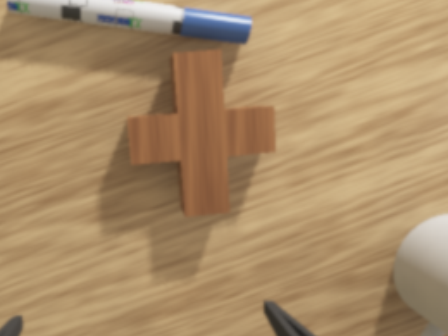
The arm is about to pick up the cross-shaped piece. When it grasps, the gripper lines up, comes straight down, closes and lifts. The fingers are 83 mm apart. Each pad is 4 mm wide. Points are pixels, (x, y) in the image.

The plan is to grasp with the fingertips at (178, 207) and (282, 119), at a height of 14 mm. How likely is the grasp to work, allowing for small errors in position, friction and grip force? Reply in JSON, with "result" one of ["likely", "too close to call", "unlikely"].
{"result": "too close to call"}
